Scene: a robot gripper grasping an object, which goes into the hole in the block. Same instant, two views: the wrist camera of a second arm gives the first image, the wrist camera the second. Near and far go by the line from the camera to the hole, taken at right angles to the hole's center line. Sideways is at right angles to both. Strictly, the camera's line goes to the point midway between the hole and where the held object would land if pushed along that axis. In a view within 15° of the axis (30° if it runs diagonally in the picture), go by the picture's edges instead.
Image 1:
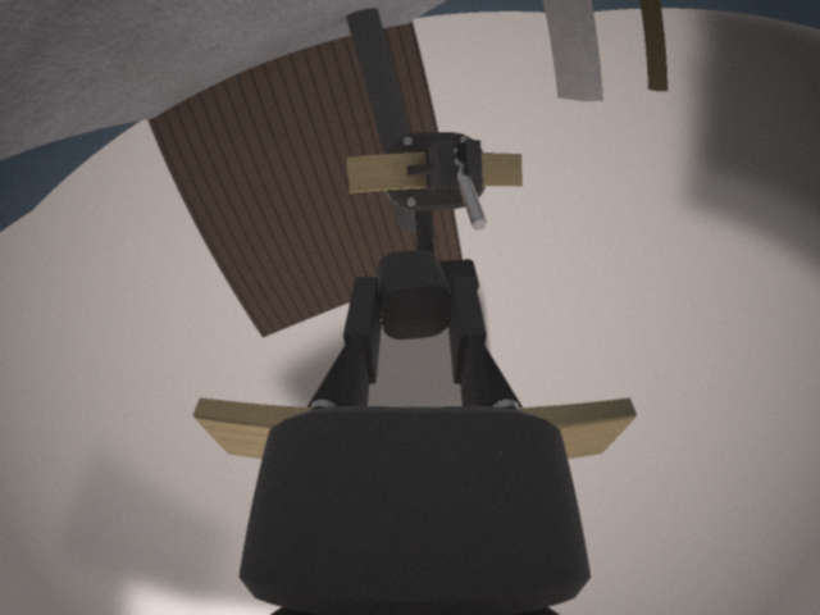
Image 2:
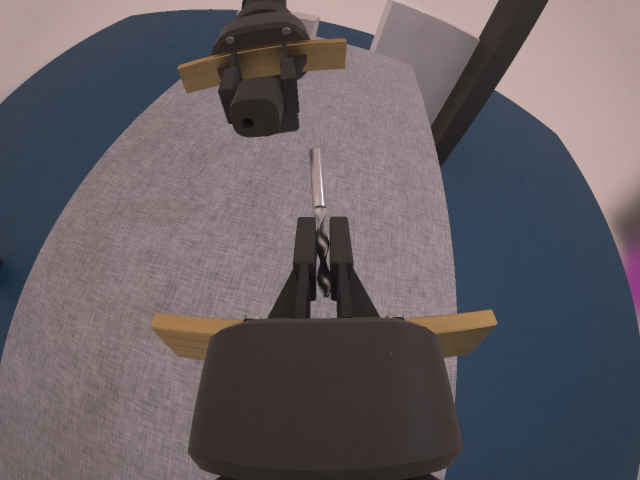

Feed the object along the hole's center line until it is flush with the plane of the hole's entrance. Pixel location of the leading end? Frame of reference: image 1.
[484, 231]

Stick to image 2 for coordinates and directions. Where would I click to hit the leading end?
[315, 150]

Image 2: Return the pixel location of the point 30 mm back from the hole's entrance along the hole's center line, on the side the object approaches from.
[234, 171]

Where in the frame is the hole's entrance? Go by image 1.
[397, 272]

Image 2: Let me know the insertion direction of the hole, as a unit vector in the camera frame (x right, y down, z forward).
[-0.01, -0.90, 0.43]

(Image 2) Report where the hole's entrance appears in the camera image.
[247, 123]

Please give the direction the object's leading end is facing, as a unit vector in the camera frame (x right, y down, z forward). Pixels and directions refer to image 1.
[0.08, 0.80, -0.59]

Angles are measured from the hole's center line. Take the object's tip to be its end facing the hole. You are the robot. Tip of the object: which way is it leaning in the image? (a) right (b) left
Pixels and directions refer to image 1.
b

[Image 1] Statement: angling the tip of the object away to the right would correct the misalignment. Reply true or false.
true

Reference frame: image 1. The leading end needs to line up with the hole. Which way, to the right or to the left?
Left

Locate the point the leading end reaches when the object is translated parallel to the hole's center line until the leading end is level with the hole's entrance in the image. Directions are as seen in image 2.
[315, 143]

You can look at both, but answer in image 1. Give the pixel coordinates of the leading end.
[479, 224]

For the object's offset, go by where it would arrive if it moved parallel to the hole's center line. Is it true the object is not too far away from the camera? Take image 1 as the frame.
Yes

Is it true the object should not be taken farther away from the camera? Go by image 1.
No

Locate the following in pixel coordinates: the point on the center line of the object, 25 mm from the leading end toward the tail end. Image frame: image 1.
[466, 187]

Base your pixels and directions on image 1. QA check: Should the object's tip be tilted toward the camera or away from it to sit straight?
The tip should be tilted 9° toward the camera.

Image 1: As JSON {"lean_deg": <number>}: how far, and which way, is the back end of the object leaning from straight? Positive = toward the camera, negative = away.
{"lean_deg": 9}

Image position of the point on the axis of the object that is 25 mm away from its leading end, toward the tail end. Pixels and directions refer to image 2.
[318, 197]

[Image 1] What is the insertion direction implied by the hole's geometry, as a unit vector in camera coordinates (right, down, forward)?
[0.14, 0.67, -0.73]
